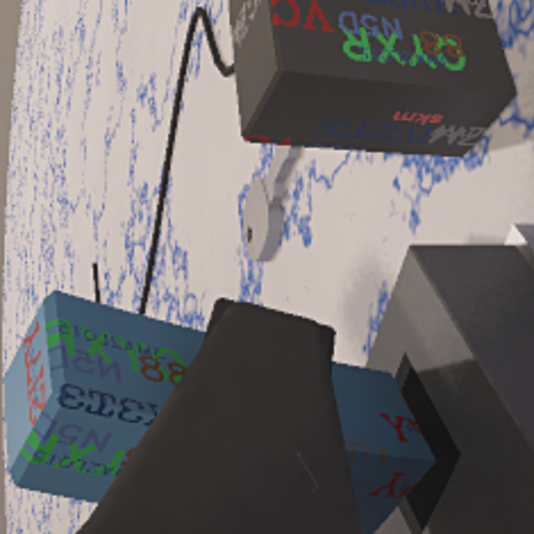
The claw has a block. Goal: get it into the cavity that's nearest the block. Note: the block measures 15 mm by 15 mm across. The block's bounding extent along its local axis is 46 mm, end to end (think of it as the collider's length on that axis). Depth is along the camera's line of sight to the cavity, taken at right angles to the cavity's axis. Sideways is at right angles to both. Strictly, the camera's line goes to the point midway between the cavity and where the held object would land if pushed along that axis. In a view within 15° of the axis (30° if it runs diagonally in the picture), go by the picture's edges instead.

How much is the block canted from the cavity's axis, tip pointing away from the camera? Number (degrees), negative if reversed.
13
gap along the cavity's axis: 3.0 mm
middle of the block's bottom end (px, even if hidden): (386, 455)
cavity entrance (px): (410, 448)
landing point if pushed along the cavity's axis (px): (408, 453)

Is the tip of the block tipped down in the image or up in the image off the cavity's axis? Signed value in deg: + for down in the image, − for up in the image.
10

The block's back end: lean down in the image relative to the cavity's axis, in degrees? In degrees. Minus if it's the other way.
-10
